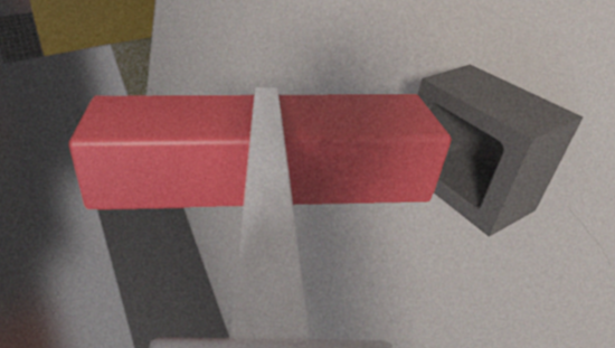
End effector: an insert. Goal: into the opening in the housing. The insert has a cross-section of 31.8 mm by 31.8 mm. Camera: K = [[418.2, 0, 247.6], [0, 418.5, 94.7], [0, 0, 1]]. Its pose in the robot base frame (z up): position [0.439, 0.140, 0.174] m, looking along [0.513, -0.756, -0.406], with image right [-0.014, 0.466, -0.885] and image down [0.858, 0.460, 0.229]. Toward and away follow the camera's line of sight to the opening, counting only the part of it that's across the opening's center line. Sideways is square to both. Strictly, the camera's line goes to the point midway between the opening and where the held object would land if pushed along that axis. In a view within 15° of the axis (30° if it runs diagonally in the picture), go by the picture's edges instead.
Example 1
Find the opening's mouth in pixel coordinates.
[454, 155]
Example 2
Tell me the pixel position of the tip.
[424, 146]
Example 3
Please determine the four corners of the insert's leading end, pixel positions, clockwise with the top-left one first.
[417, 95], [451, 138], [431, 200], [402, 152]
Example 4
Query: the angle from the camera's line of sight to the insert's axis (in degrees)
64°
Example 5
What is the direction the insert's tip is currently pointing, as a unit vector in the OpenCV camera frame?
[1.00, -0.01, 0.06]
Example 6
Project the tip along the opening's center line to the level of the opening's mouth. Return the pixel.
[447, 137]
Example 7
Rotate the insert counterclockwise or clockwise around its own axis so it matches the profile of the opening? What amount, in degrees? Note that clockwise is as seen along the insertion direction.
0°
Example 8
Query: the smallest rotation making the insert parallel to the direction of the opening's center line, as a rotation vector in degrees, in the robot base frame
[-25, 1, 0]
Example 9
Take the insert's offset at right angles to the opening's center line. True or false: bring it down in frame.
True
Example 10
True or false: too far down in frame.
False
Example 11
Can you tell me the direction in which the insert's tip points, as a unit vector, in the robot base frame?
[0.01, 0.42, -0.91]
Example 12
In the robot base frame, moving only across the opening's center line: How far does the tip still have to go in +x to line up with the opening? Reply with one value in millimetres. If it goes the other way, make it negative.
+5.7
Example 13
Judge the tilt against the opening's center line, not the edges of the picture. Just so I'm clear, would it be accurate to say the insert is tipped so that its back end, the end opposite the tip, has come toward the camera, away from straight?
No
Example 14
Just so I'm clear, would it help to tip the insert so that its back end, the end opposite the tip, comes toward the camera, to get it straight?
Yes
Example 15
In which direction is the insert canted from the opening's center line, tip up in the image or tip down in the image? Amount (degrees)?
Down, 20°
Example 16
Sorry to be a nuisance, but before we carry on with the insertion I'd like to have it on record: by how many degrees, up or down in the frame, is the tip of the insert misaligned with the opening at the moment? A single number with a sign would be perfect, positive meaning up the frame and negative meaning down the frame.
-20°
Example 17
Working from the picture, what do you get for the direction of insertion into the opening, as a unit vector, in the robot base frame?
[0.00, 0.00, -1.00]
